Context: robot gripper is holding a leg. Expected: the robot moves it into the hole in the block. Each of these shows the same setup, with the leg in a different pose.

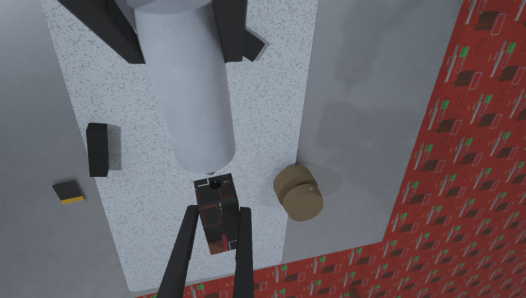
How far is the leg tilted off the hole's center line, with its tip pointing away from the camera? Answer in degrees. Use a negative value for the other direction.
1
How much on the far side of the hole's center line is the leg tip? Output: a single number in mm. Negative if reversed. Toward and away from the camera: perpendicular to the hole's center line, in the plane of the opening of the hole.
-4
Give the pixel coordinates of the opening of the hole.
(215, 184)
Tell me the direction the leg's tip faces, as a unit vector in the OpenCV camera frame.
[0.01, 0.67, 0.74]

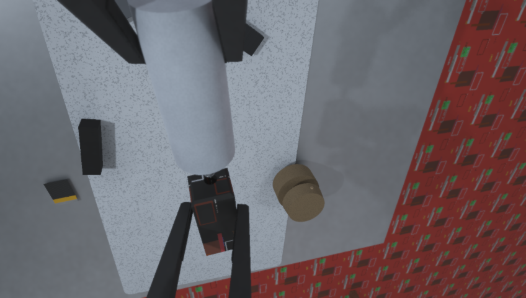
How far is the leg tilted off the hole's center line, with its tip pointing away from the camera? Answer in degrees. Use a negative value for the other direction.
0
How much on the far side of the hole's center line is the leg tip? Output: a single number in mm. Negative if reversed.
0
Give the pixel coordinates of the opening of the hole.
(210, 179)
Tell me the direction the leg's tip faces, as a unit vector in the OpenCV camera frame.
[0.01, 0.69, 0.73]

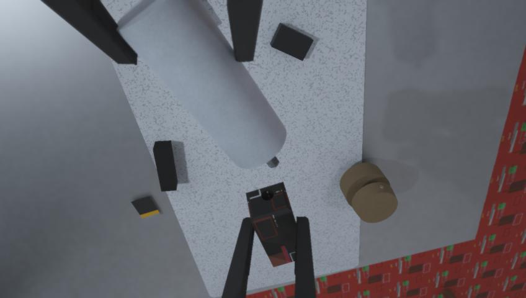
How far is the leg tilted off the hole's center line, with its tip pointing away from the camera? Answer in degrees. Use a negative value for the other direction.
-4
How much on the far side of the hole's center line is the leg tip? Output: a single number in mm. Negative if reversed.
1
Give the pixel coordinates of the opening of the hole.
(267, 195)
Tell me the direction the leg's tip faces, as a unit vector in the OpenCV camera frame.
[0.47, 0.61, 0.64]

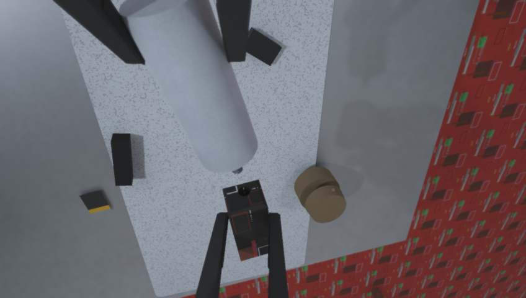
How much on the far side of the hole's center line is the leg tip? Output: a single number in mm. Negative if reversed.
-2
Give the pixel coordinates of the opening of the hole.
(244, 191)
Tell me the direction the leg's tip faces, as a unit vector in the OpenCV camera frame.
[0.21, 0.66, 0.72]

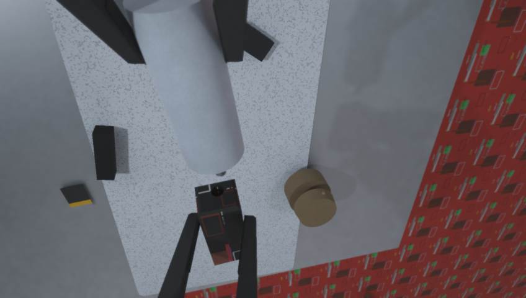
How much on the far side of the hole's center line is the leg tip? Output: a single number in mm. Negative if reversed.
4
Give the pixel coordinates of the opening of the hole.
(217, 191)
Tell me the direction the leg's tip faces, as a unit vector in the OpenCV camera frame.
[0.09, 0.68, 0.73]

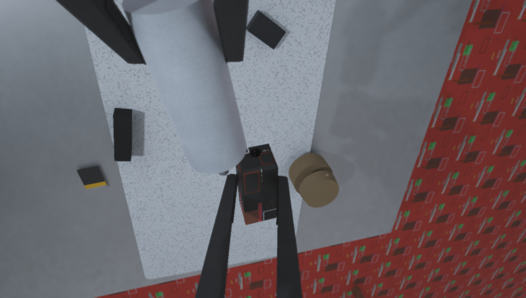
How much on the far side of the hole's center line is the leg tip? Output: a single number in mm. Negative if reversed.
-24
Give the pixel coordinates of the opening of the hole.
(255, 152)
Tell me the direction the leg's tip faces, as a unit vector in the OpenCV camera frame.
[0.11, 0.68, 0.73]

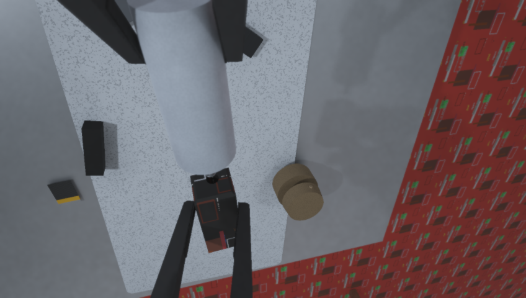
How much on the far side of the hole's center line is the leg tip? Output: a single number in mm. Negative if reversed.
-4
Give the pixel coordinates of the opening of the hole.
(212, 178)
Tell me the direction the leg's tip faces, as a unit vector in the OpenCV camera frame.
[0.01, 0.68, 0.73]

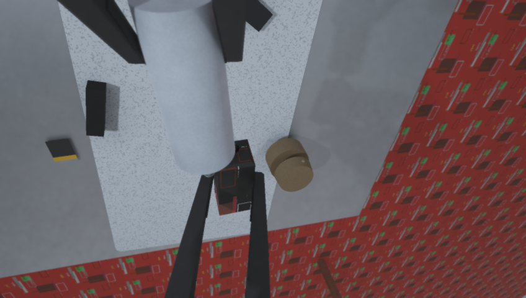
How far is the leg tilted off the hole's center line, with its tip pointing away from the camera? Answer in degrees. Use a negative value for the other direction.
-6
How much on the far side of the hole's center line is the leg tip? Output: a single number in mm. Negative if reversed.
-25
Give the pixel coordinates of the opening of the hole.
(233, 148)
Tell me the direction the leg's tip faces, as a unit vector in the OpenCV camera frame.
[0.01, 0.69, 0.73]
